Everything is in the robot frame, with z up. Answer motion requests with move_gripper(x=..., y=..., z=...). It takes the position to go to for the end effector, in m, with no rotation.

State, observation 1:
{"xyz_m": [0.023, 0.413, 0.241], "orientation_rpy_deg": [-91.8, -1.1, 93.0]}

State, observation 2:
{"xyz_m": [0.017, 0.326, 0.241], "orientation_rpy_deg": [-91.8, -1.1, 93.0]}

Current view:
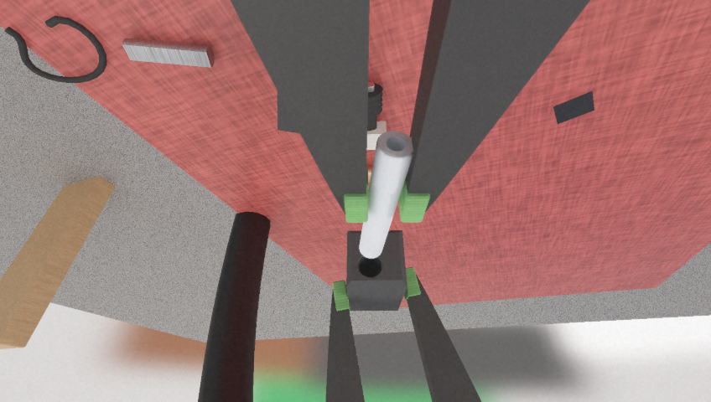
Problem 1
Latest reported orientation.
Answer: [-91.8, -1.1, 93.0]
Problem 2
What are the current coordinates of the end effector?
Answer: [0.017, 0.326, 0.241]
